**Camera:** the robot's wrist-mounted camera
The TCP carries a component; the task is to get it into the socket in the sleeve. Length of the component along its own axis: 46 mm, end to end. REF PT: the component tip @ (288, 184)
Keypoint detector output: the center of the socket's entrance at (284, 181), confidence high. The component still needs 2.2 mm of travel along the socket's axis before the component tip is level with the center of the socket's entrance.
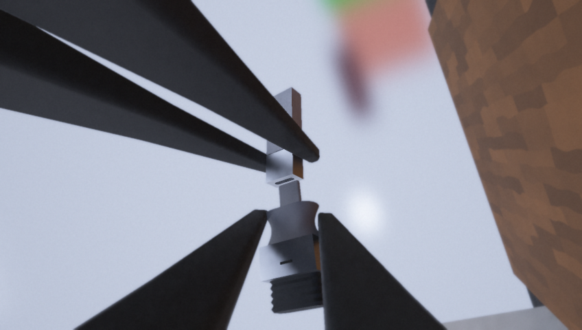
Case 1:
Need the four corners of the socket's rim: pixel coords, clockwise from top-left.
(273, 183), (291, 177), (295, 179), (277, 184)
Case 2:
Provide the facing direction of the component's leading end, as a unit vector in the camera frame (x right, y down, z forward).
[-0.09, -0.86, 0.50]
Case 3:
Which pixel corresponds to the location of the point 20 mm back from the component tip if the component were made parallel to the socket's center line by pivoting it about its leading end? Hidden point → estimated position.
(289, 233)
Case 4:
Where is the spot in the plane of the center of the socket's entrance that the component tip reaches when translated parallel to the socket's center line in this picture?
(288, 178)
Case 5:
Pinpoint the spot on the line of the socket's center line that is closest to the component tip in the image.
(284, 186)
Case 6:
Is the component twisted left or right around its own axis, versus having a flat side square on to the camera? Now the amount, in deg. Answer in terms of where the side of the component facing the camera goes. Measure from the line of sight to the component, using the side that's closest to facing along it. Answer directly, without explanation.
28 degrees left
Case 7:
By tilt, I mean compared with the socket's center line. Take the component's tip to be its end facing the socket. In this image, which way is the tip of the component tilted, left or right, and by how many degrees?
Left, 4 degrees
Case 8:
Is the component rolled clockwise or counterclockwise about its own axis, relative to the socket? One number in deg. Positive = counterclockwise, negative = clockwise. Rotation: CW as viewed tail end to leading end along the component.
-8
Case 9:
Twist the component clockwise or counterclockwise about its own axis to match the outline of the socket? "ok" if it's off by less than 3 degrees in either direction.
counterclockwise
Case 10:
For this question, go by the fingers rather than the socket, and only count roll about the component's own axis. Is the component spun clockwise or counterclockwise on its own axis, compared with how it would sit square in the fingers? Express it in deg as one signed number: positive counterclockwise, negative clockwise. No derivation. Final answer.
+29
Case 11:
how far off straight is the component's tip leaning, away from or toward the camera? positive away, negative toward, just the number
+4°
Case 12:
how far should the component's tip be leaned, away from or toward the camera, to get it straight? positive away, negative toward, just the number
-4°
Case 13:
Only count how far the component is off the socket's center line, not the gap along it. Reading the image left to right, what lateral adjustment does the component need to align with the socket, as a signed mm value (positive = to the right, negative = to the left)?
-1.8 mm
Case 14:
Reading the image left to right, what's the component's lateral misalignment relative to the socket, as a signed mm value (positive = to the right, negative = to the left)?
+1.8 mm
